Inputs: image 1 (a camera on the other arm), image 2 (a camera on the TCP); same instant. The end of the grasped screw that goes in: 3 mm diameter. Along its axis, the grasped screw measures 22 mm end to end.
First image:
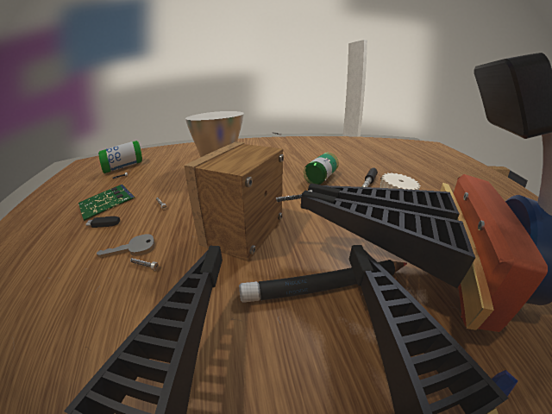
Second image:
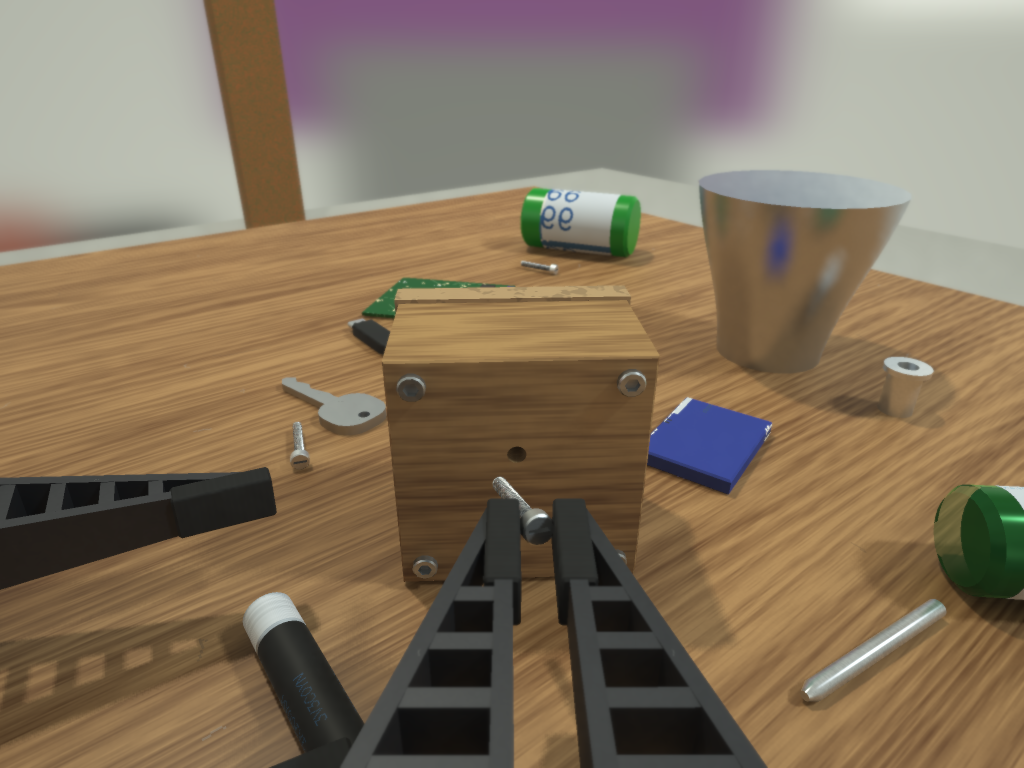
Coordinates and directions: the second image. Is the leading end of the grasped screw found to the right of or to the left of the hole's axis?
Left

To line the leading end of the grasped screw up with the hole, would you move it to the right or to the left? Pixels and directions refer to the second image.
Right

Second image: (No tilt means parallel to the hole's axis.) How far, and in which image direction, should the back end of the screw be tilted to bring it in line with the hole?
17.0° to the left

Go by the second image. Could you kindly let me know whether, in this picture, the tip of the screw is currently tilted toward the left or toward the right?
The tip is tilted toward the left.

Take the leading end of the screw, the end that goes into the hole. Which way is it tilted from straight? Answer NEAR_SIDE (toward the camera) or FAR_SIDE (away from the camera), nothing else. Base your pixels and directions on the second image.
FAR_SIDE

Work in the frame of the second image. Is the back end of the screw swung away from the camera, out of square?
No
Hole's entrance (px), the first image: [265, 193]
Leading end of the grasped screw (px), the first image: [276, 200]
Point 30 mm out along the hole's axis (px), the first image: [310, 203]
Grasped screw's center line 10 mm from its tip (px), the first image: [292, 197]
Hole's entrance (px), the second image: [516, 454]
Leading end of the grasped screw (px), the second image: [498, 483]
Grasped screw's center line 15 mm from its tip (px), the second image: [524, 513]
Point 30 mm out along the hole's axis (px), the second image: [526, 551]
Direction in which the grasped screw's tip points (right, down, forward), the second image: [-0.32, -0.21, 0.92]
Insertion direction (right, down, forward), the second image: [-0.05, -0.46, 0.89]
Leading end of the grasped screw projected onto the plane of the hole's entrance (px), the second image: [497, 456]
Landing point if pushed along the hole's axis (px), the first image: [262, 196]
